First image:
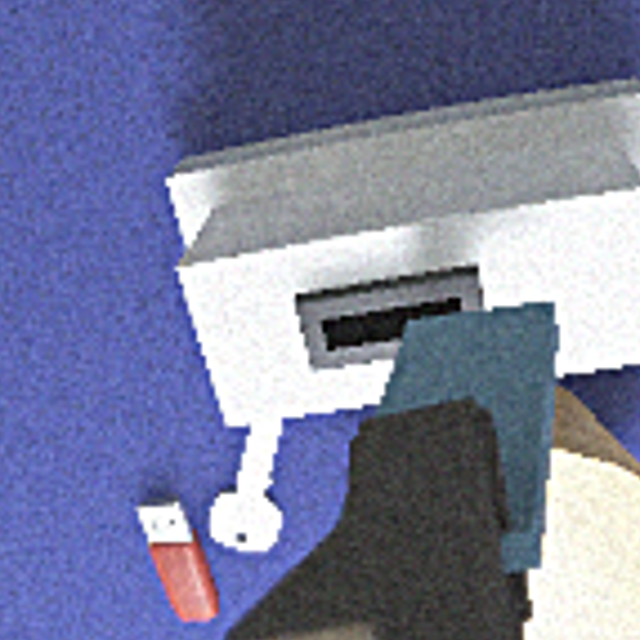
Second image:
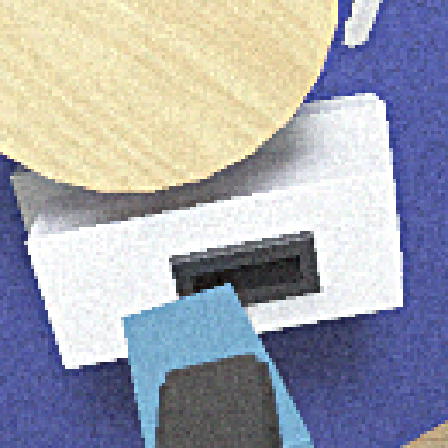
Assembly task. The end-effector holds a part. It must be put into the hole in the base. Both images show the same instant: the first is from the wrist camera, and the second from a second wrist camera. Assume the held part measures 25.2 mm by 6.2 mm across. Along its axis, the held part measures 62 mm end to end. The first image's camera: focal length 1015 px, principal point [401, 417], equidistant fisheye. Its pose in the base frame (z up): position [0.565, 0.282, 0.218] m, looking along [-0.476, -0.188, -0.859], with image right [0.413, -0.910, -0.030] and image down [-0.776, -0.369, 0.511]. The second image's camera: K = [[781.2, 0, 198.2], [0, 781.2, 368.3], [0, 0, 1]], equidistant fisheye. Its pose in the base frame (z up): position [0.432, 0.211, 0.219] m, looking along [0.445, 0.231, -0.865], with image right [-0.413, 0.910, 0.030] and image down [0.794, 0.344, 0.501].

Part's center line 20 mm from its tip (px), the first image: [471, 383]
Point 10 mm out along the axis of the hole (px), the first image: [390, 349]
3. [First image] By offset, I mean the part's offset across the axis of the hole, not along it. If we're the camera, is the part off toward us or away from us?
toward us
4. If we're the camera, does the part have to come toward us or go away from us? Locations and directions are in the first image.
away from us
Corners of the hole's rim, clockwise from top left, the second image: [190, 275], [299, 255], [303, 280], [195, 300]
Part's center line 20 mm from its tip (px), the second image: [193, 352]
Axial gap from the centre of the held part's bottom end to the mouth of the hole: 9 mm
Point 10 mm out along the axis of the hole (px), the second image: [251, 296]
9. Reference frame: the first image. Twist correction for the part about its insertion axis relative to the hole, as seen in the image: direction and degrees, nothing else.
clockwise 3°
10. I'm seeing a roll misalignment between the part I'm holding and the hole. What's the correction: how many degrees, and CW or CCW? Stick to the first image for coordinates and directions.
3° CW
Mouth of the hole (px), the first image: [392, 324]
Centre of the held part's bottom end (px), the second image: [179, 311]
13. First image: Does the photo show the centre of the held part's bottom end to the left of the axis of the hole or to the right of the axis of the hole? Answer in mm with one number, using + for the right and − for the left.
16
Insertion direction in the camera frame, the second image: [-0.03, -0.50, 0.87]
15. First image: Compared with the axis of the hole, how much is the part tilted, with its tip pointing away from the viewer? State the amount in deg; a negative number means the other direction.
-1
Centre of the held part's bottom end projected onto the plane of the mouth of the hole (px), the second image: [178, 295]
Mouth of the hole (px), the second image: [247, 278]
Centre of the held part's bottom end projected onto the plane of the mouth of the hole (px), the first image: [481, 304]
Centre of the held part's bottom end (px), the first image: [483, 325]
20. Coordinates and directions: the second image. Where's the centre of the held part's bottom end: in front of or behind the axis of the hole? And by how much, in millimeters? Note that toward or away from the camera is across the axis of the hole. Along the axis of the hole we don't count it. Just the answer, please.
Behind, 2 mm
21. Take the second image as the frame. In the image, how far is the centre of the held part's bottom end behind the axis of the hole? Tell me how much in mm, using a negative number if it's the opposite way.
2
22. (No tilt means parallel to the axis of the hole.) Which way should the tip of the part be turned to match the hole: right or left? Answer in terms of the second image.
Right
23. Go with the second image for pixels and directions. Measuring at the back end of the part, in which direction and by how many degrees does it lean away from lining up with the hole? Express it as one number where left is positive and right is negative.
-8°
